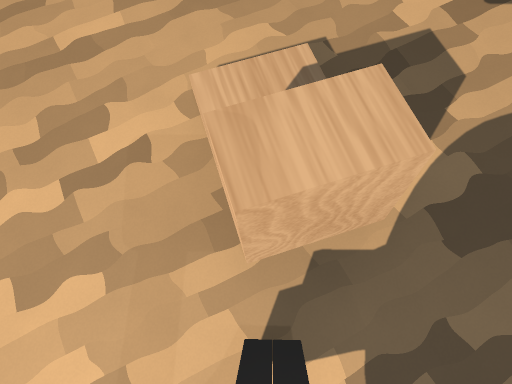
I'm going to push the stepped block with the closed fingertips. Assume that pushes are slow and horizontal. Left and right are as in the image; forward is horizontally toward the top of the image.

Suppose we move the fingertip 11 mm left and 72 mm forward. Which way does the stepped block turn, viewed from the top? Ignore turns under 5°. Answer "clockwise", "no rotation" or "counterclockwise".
clockwise

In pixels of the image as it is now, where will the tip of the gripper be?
(241, 159)

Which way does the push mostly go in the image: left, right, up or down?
up

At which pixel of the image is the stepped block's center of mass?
(293, 153)

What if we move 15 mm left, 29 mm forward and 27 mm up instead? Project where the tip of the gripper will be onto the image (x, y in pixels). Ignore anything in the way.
(217, 242)
